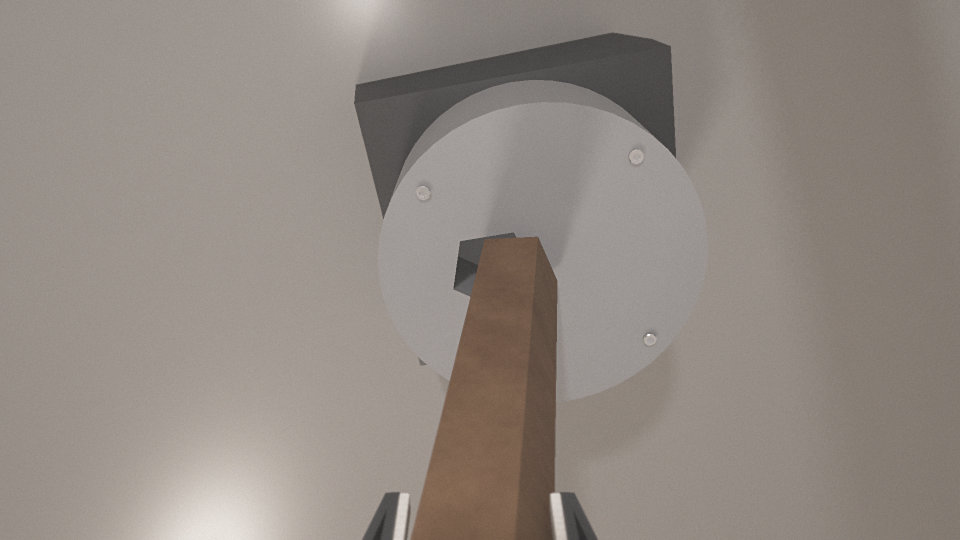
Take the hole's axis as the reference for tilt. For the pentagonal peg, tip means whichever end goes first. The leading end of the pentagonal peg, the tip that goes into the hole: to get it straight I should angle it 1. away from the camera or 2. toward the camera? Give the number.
1
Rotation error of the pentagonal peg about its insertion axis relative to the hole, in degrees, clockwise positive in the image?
+4
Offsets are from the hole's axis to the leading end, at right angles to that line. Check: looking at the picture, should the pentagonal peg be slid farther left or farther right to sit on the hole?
Farther left
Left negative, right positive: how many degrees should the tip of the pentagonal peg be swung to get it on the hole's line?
-7°
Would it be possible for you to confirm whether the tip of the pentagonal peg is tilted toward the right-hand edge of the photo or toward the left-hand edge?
It is tilted toward the right-hand edge.
